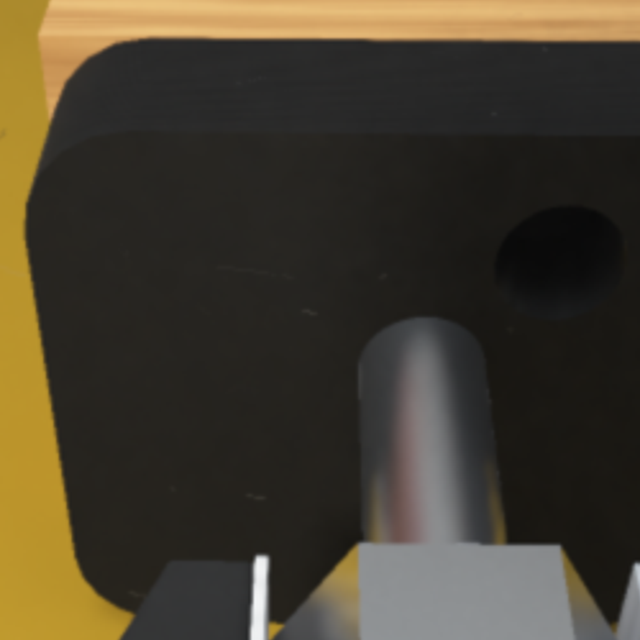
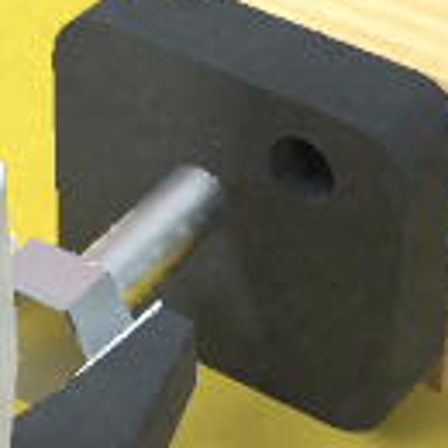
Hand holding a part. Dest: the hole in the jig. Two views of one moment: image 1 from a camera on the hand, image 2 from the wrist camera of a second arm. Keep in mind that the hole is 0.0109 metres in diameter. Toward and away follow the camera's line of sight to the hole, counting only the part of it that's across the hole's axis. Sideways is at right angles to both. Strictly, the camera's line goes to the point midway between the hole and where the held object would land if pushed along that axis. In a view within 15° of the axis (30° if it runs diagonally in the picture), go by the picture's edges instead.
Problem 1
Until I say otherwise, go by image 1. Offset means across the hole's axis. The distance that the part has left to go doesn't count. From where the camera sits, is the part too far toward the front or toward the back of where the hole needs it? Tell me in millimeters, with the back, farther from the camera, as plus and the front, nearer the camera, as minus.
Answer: +1.9 mm

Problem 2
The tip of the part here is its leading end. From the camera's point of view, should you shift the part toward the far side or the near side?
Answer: The near side

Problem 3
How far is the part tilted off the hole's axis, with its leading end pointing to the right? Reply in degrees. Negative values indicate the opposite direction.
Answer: 0

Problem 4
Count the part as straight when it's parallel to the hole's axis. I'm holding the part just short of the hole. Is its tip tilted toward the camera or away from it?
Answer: Toward the camera.

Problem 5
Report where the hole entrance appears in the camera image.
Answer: (560, 264)

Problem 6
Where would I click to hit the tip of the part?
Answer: (420, 357)

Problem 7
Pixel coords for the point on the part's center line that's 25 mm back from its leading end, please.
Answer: (437, 583)

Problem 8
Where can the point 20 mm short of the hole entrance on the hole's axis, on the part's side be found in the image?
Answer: (590, 417)

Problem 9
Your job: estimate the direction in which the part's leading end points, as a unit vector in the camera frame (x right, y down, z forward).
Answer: [0.03, -0.76, 0.65]

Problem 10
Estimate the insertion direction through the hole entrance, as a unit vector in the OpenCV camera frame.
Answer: [0.04, -0.73, 0.68]

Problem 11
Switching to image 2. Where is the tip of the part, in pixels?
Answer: (205, 191)

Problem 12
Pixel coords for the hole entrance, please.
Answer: (301, 170)

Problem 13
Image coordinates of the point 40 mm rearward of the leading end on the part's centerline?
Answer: (34, 349)

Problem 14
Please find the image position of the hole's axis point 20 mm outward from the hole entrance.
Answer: (220, 241)

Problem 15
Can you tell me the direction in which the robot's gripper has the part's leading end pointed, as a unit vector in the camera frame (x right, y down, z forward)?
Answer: [0.58, -0.54, 0.60]

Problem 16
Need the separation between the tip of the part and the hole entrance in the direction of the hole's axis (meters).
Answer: 0.0068 m

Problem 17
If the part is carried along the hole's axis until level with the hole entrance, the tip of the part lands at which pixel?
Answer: (233, 168)

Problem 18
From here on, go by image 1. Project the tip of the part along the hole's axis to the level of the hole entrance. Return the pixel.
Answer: (417, 309)

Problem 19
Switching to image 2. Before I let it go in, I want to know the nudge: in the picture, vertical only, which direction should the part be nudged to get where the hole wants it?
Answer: Down

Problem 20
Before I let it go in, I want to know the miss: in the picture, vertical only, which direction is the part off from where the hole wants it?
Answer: Up

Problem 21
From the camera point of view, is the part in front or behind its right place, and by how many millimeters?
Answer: Behind, 10.4 mm

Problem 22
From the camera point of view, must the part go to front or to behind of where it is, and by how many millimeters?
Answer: To front, 10.4 mm
